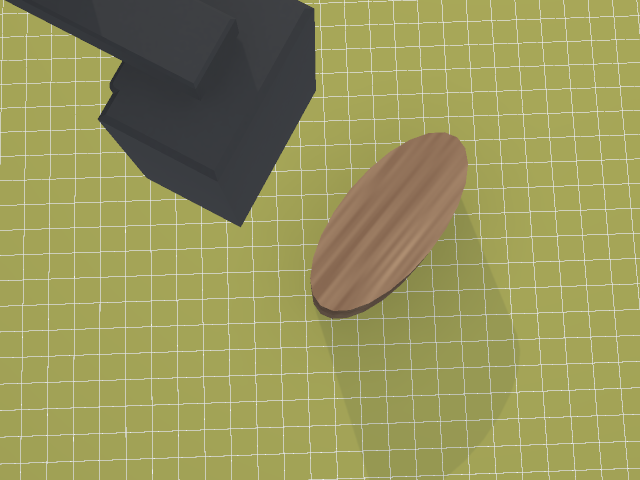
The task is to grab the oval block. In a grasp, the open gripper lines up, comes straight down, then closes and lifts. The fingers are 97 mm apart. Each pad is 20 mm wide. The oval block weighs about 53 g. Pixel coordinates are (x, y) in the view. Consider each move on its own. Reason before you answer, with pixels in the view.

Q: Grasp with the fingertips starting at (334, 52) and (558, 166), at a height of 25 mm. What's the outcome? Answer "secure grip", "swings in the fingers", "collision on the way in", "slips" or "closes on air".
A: Way in: clear.
Between the pads: nothing. They close 2 mm to the side of it.
Answer: closes on air

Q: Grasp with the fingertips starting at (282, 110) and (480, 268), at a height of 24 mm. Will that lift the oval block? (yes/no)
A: Way in: clear.
The fingers overlap it by 15 mm from their tips.
Width at the pads: 35 mm
Once gripped, the pads press on it head-on.
Weight: about 53 g
Center of mass: (386, 229), 10 mm horizontally from the middle of where it's gripped
The pads can hold that.
Answer: yes

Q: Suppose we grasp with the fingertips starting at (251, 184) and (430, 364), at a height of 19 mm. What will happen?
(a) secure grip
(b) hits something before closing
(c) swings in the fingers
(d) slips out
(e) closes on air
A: Way in: clear.
The fingers overlap it by 20 mm from their tips.
Width at the pads: 33 mm
Once gripped, the pads press on it about 10° from head-on.
Weight: about 53 g
Center of mass: (386, 229), 25 mm horizontally from the middle of where it's gripped
The pads can hold that.
Answer: a
